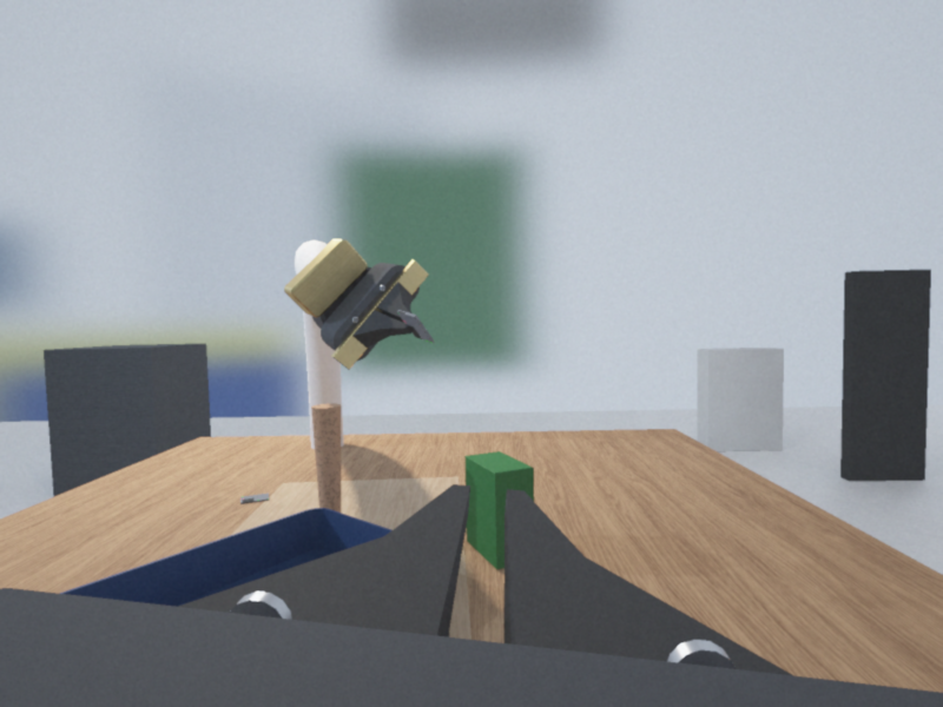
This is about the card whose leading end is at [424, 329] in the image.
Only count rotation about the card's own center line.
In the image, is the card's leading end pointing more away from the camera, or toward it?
Toward

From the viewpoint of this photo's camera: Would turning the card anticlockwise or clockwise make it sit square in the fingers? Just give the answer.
Anticlockwise
